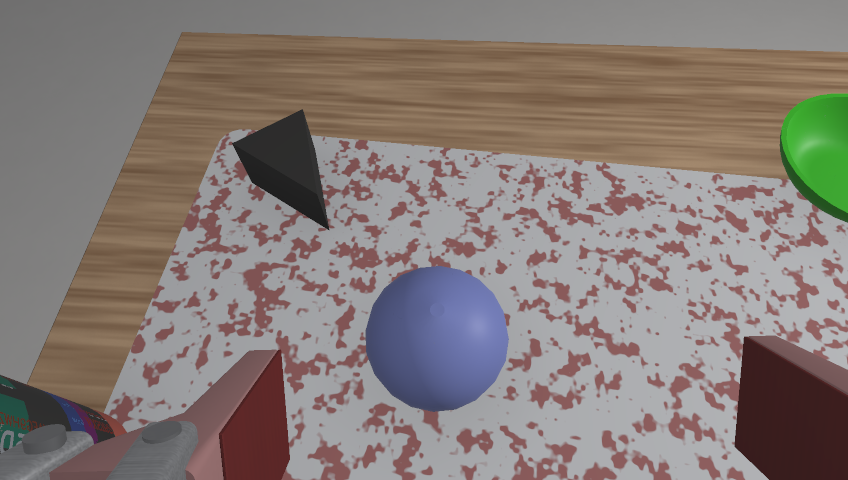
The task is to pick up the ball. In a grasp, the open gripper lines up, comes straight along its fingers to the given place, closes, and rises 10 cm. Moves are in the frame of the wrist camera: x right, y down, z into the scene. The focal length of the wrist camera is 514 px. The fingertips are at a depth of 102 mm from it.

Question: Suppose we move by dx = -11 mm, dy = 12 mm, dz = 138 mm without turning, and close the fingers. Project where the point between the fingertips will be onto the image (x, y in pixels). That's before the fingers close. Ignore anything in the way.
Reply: (438, 332)

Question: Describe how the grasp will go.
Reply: It's held firmly, and lifts cleanly.
